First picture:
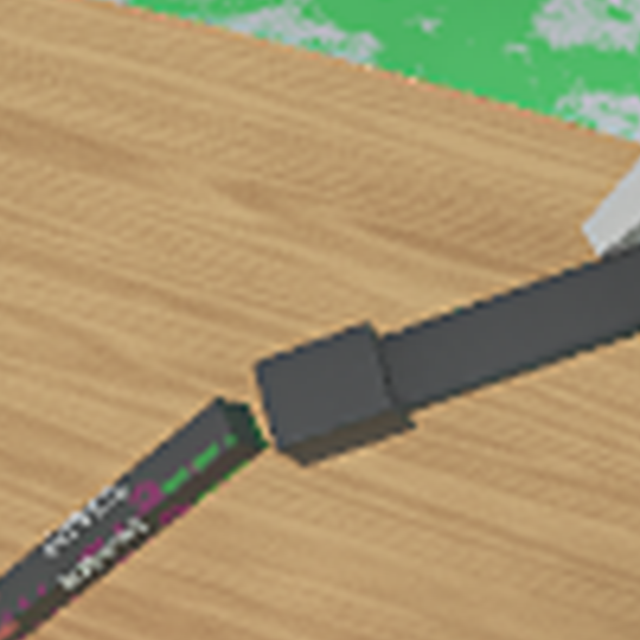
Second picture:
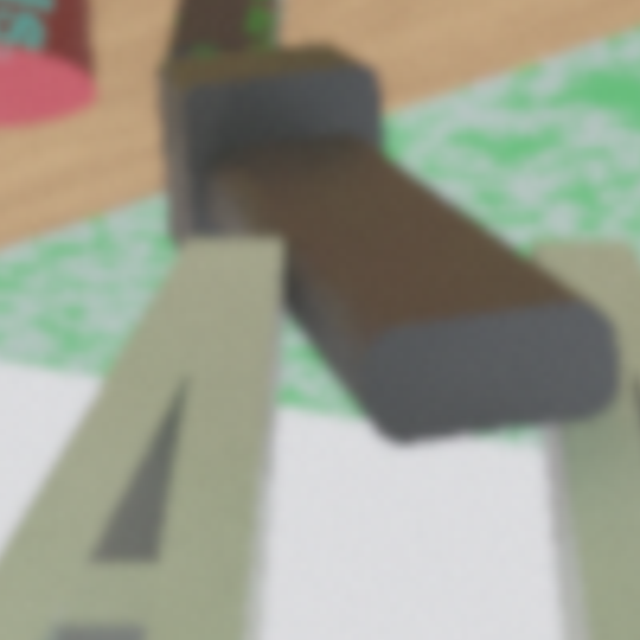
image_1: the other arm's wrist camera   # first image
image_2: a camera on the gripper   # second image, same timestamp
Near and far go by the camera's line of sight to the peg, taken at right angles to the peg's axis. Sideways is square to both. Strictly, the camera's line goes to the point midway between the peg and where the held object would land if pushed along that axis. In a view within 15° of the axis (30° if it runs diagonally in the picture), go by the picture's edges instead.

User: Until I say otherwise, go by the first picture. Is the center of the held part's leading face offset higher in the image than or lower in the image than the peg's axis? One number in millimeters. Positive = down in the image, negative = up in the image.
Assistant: 2

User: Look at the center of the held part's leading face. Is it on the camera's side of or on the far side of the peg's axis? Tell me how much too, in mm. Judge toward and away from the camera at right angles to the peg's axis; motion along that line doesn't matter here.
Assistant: Camera's side, 2 mm

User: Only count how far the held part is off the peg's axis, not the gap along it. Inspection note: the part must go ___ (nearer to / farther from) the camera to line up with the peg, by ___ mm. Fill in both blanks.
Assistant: Farther from, 2 mm

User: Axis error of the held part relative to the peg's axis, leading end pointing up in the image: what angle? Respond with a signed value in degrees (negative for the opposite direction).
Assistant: 19

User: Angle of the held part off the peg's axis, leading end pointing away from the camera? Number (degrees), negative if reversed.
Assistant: -11

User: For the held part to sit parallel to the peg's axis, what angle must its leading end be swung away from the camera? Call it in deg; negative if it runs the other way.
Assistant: 11
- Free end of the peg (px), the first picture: (242, 422)
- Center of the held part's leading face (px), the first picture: (277, 416)
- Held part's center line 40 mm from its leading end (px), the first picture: (585, 308)
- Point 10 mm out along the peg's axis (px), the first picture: (299, 377)
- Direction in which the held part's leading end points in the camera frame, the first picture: [-0.90, 0.31, 0.32]
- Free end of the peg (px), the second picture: (217, 99)
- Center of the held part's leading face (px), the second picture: (252, 142)
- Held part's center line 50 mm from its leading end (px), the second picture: (413, 296)
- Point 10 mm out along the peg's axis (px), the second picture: (206, 170)
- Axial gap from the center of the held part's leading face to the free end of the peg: 5 mm
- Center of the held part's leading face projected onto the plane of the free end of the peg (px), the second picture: (256, 106)
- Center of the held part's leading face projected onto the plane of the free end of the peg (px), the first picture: (247, 439)
